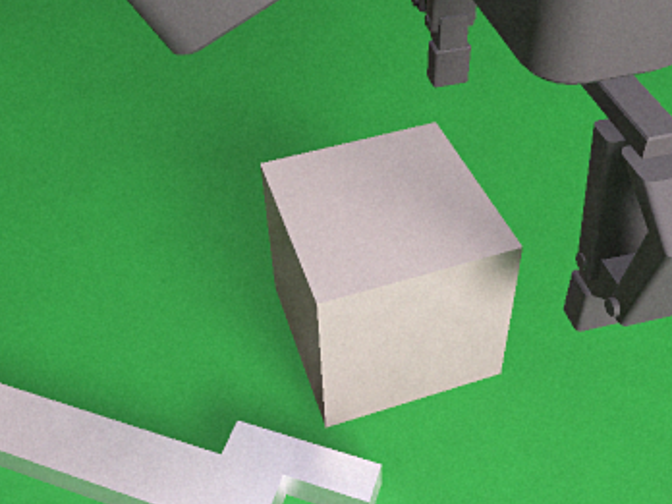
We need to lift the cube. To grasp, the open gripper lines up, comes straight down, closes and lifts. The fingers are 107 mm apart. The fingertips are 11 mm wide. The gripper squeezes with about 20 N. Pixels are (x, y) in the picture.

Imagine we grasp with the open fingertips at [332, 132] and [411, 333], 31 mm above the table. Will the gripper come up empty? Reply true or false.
true
